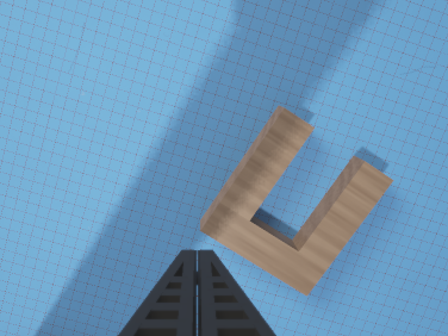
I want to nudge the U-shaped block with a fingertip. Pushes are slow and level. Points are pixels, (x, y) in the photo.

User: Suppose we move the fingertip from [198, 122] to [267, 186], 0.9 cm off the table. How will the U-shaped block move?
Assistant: It slides along with almost no turn.
